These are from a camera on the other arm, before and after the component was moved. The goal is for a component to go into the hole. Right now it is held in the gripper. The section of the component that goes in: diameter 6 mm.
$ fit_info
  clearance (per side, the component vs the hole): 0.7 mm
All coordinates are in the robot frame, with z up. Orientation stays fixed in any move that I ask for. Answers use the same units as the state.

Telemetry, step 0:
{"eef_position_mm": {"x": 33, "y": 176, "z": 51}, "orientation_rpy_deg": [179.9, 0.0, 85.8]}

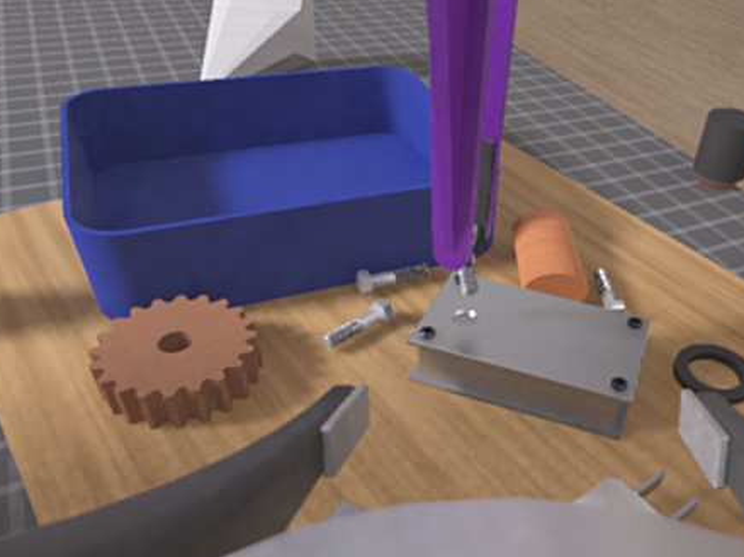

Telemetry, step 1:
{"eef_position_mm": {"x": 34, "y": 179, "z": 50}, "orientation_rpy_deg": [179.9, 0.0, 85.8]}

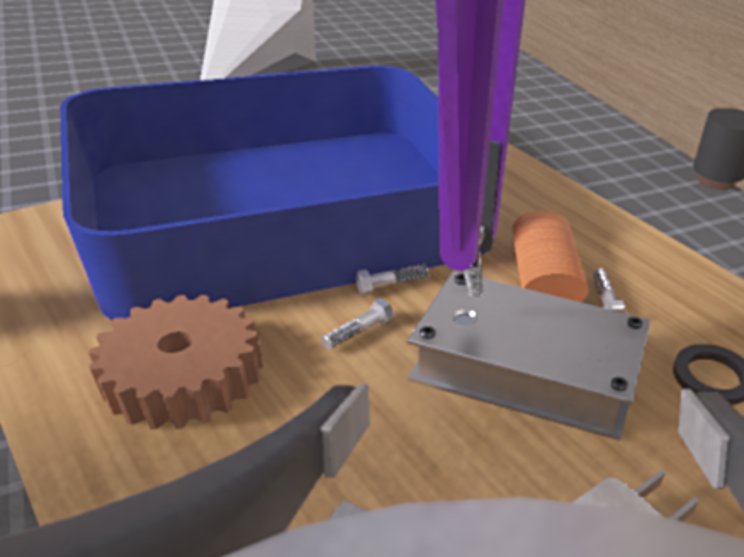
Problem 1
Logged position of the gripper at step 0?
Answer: {"x": 33, "y": 176, "z": 51}

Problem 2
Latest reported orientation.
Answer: [179.9, 0.0, 85.8]
